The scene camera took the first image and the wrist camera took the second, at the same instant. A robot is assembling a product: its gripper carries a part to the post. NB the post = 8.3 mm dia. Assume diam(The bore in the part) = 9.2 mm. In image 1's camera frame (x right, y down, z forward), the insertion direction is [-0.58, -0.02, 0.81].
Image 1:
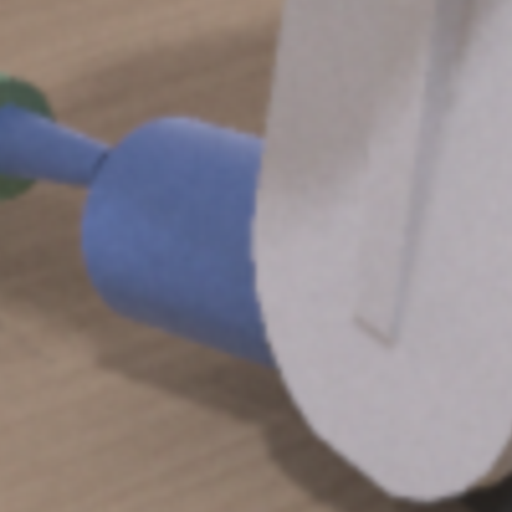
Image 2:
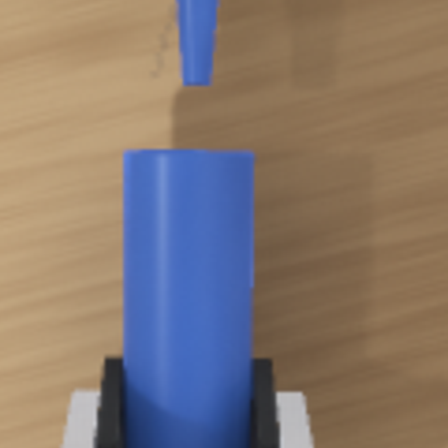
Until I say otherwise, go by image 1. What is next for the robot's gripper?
Shift the part 2 mm toward the top of the picture. Then slide it straight on.
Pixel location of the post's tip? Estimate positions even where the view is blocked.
[111, 170]
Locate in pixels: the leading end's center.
[161, 219]
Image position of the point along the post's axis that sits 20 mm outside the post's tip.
[332, 236]
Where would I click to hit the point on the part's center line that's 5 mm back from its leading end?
[215, 236]
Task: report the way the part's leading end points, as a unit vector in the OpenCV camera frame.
[-0.58, -0.02, 0.81]
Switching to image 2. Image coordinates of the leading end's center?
[188, 150]
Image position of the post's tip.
[196, 85]
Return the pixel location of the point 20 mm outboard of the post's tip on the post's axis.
[195, 314]
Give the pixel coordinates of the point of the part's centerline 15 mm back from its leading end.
[188, 318]
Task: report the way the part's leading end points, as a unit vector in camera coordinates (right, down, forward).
[0.00, -0.97, -0.25]
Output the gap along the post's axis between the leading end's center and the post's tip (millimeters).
6
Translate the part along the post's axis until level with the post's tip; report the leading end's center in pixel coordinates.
[188, 86]
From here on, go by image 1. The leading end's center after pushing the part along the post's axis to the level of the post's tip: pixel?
[102, 202]
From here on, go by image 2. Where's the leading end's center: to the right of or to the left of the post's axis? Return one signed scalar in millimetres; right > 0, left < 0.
-1
